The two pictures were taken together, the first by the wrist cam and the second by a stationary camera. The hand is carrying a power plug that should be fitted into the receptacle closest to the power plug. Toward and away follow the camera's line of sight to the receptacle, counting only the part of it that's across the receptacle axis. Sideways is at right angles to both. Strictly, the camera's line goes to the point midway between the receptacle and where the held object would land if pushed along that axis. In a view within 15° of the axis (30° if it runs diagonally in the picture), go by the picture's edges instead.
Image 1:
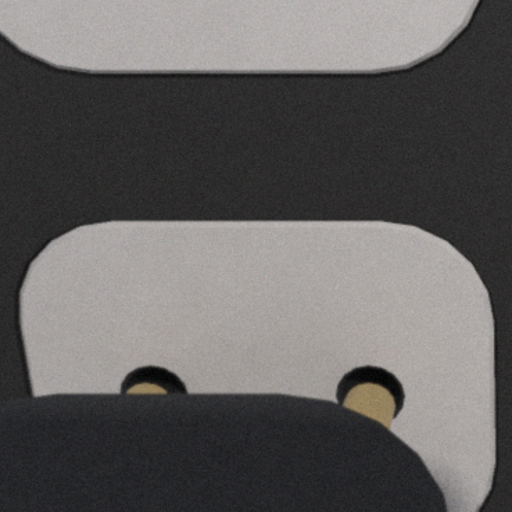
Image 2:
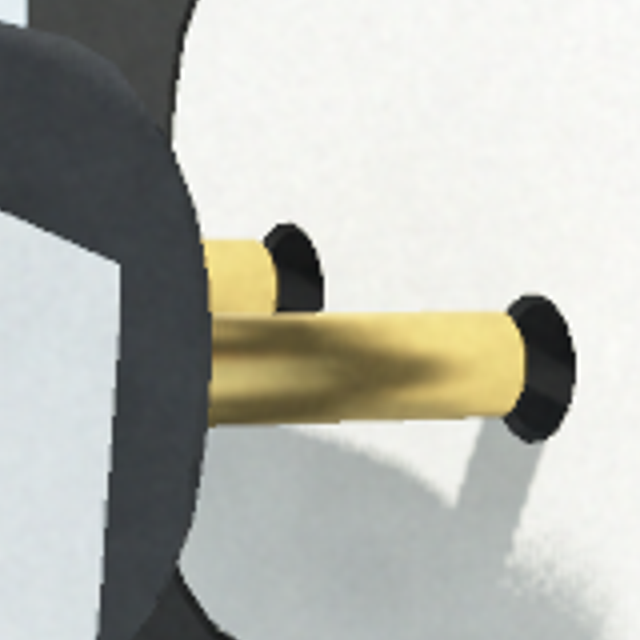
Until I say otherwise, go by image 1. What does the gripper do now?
It's lined up and straight, so slide it straight in.
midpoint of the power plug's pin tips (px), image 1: [260, 402]
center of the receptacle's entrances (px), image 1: [262, 395]
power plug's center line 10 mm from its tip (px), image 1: [228, 470]
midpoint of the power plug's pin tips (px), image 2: [377, 324]
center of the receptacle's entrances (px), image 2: [405, 329]
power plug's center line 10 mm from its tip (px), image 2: [172, 328]
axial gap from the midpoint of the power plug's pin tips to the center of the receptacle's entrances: 2 mm
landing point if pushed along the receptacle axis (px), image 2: [409, 323]
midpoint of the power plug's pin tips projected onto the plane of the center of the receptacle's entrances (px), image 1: [265, 393]
